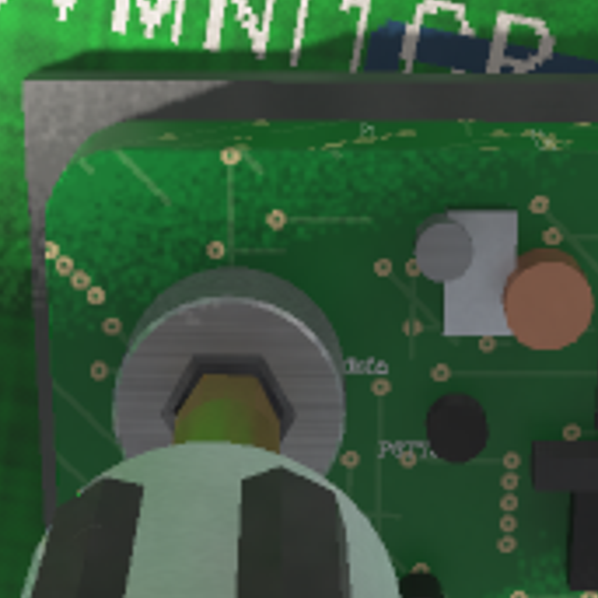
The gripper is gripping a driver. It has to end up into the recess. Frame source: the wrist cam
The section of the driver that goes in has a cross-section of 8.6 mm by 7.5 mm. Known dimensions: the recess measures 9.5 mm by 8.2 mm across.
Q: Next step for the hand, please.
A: Turn the driver 3.9 degrees counterclockwise, as seen from its back end. Then slide it straight in.
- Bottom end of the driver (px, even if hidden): (228, 417)
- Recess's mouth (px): (228, 414)
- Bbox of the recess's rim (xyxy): [175, 366, 281, 462]
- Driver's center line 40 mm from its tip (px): (215, 582)
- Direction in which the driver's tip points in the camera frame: [0.00, -0.46, 0.89]
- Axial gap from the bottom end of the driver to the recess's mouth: 0.7 mm
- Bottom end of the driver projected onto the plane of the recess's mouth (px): (228, 415)
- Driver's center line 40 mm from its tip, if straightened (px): (200, 582)
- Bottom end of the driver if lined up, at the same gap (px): (228, 417)
